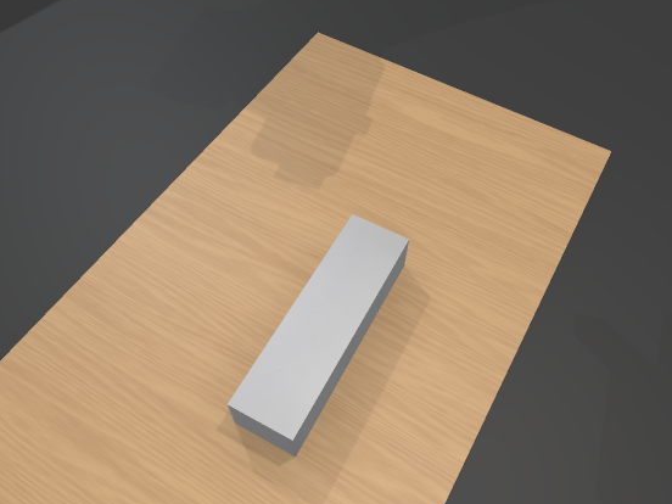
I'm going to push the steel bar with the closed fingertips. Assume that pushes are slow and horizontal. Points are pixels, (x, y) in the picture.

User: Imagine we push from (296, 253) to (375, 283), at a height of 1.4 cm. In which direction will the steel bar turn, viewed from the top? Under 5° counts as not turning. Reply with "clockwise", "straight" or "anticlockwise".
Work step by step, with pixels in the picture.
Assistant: In the picture, it goes mostly right.
The center of mass is at (326, 327).
The push's line passes above the center of mass.
Pushing right, above the center of mass, turns it clockwise.
Answer: clockwise
